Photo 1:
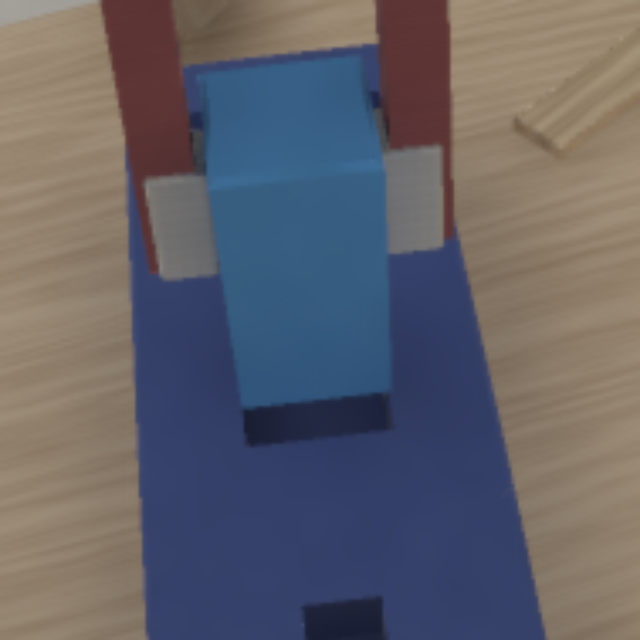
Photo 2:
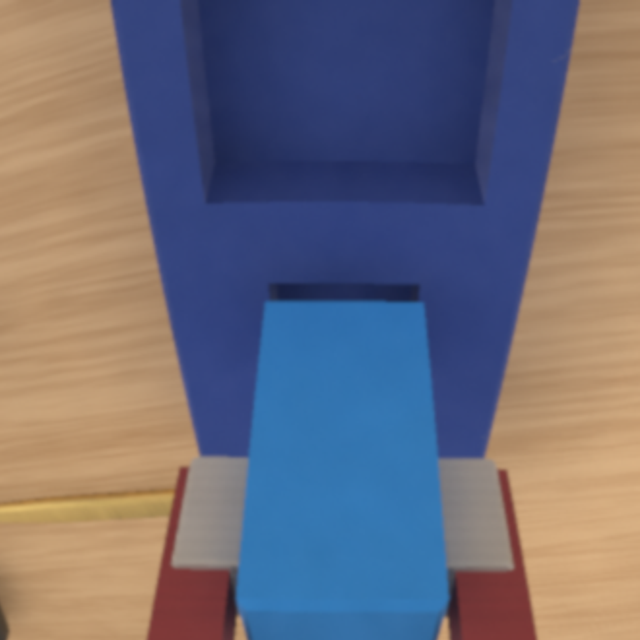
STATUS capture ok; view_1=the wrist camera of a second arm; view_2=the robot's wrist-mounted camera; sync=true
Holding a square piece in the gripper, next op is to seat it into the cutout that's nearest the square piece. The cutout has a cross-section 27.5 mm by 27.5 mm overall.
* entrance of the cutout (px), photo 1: (312, 379)
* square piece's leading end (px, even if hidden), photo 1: (309, 346)
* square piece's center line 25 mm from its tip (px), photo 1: (301, 256)
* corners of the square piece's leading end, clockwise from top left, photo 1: (238, 303), (366, 288), (384, 390), (248, 406)
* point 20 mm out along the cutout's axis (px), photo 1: (306, 311)
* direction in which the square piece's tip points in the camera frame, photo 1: [0.09, 0.61, 0.79]
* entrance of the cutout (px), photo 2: (343, 337)
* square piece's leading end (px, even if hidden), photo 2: (344, 352)
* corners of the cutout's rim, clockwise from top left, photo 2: (268, 283), (419, 284), (409, 385), (277, 384)
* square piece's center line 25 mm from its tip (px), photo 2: (343, 460)
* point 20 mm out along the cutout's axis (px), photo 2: (343, 416)
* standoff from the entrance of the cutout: 6.8 mm
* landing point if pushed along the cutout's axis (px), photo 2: (344, 327)
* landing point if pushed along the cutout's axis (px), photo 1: (311, 368)
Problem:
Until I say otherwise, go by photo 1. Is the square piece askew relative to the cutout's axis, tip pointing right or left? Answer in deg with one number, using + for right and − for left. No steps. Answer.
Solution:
0
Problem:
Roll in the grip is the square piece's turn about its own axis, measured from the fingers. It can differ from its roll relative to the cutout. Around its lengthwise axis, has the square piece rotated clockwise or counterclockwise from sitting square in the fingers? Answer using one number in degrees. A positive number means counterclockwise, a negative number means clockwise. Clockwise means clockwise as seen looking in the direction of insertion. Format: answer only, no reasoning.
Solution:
0
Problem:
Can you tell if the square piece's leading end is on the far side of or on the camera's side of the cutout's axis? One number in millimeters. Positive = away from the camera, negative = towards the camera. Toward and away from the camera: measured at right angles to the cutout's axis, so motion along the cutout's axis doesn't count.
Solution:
2.7
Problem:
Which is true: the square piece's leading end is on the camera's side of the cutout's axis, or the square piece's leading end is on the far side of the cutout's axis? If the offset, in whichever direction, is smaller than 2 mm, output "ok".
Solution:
far side
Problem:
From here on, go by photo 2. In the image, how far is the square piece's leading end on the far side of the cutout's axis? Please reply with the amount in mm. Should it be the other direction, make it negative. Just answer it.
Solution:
-2.7
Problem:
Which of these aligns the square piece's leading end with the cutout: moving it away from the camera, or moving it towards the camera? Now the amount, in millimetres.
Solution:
2.7 mm away
